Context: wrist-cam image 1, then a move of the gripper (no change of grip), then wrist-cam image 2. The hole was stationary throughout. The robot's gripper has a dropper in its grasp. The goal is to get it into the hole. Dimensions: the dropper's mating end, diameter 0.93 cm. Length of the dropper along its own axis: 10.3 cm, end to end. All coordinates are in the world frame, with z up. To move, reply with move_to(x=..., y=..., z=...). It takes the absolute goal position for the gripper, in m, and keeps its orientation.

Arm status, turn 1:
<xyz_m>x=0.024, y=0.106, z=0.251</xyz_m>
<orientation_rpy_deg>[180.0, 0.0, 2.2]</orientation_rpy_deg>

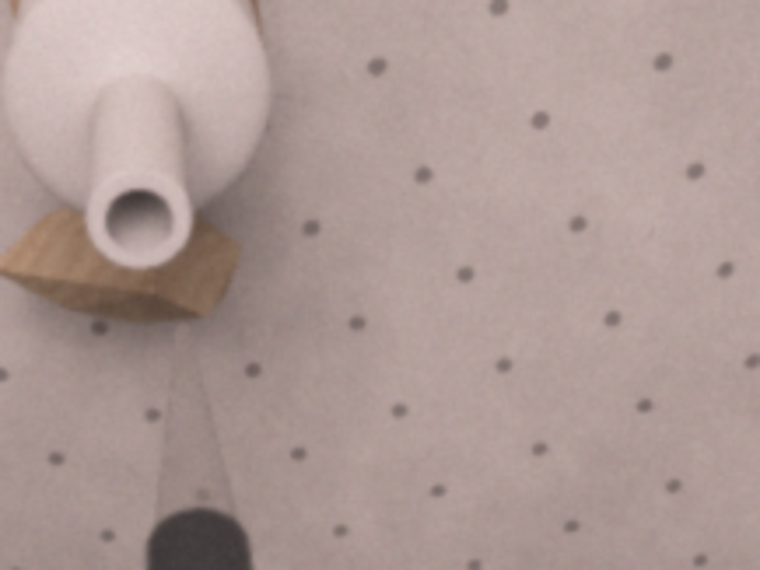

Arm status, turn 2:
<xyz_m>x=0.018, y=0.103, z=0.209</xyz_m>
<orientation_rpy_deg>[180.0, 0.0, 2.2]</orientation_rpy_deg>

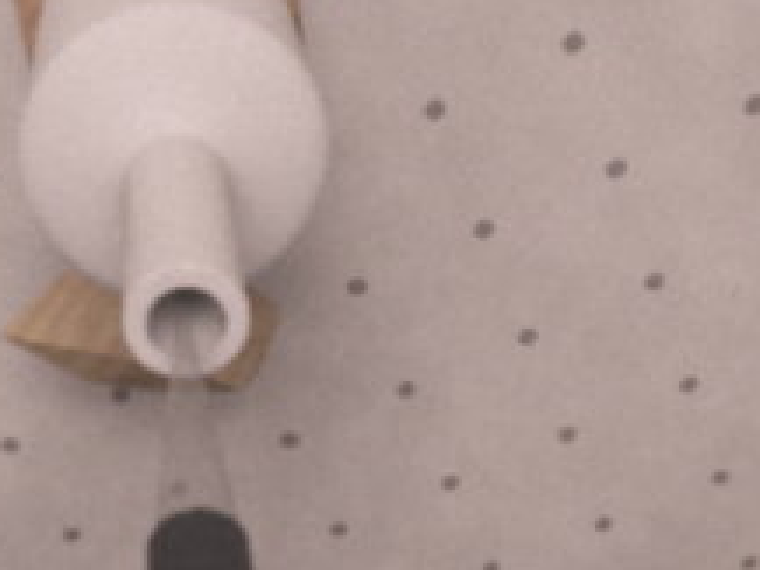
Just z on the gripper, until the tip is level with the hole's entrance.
move_to(x=0.018, y=0.103, z=0.207)
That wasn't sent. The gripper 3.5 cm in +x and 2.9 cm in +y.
move_to(x=0.053, y=0.132, z=0.209)
